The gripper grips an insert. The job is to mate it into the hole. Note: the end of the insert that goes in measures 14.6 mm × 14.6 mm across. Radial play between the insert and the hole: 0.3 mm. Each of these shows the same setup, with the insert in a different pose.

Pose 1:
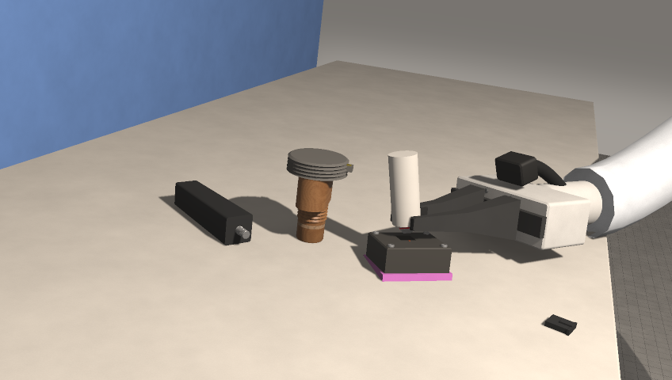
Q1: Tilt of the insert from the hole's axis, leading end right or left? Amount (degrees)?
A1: Right, 9°
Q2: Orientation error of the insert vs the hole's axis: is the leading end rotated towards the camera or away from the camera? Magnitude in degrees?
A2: Away, 6°
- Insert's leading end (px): [406, 231]
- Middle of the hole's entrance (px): [405, 237]

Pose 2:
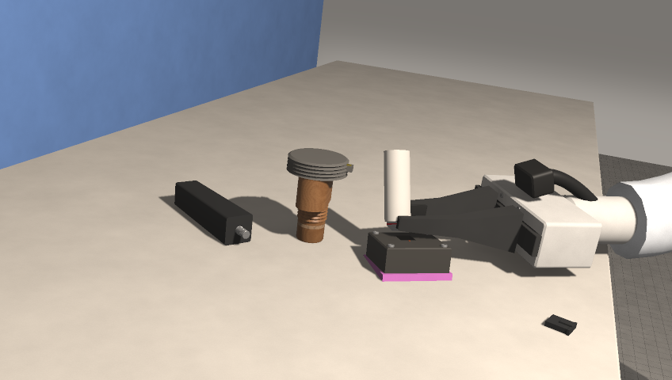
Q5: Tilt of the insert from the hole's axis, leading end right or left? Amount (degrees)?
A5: Right, 7°
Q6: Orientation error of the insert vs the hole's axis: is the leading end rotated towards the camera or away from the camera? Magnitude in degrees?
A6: Towards, 15°
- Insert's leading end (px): [397, 230]
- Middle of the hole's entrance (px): [405, 237]

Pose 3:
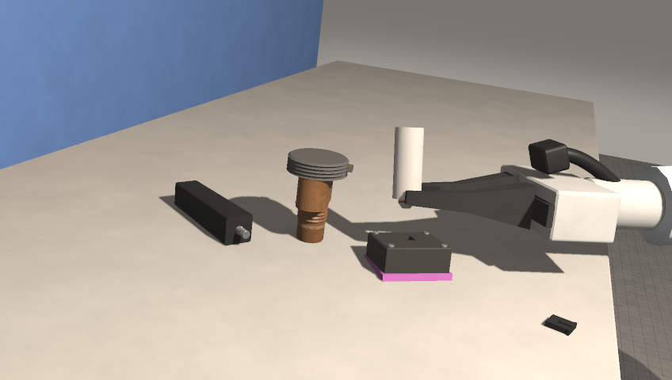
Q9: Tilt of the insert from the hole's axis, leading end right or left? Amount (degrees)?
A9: Right, 4°
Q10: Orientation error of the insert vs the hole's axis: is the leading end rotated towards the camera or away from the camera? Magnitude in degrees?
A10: Towards, 6°
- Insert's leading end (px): [406, 208]
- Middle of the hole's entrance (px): [405, 237]
